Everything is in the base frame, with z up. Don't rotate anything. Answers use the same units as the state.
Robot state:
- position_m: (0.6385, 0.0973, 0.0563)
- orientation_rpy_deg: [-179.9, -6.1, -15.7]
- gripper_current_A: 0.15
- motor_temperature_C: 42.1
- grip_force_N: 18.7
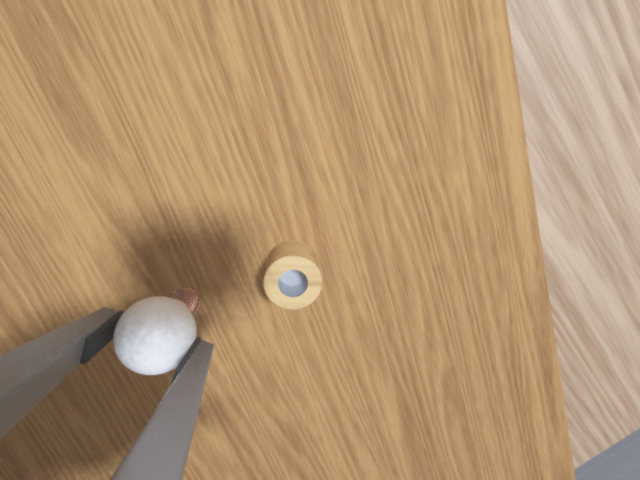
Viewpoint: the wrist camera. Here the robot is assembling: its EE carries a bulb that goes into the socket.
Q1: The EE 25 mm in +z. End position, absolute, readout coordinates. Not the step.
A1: (0.6385, 0.0973, 0.0813)
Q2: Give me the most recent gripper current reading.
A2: 0.15 A
